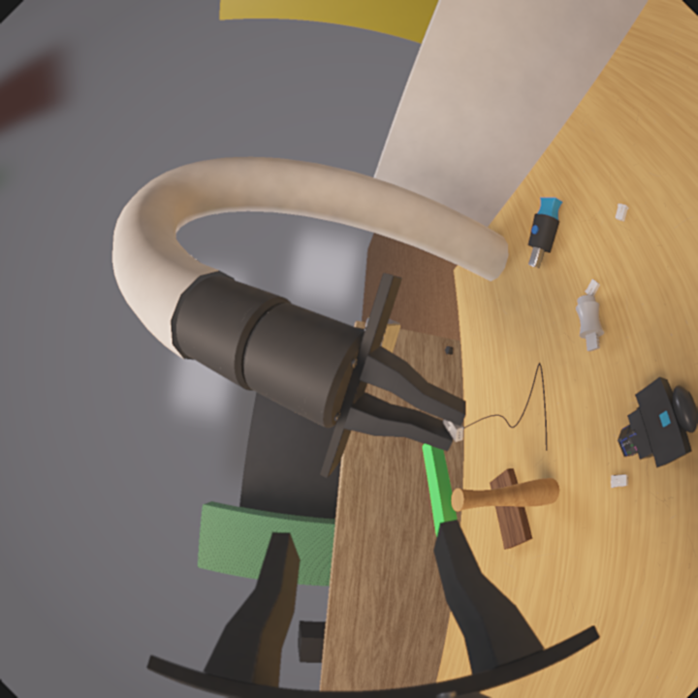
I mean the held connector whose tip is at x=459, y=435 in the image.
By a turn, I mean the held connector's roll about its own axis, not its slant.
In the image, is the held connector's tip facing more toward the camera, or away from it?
Toward
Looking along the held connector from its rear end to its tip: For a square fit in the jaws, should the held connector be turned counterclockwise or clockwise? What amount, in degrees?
26° counterclockwise
